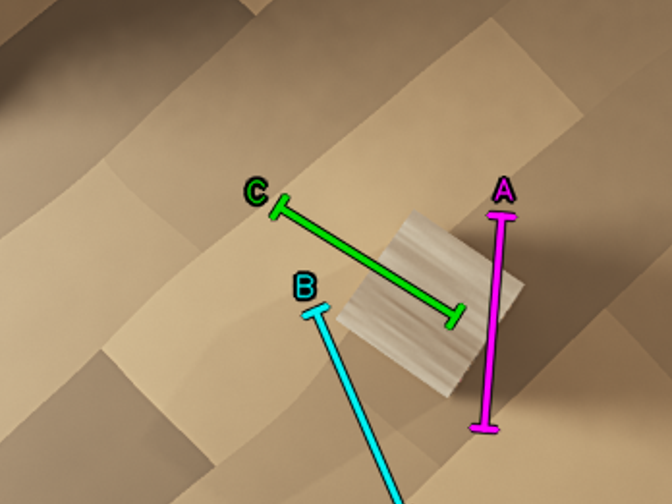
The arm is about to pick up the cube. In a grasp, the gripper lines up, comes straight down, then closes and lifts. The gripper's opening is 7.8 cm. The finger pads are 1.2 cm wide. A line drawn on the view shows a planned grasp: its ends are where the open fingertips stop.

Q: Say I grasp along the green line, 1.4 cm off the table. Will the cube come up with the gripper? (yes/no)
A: no
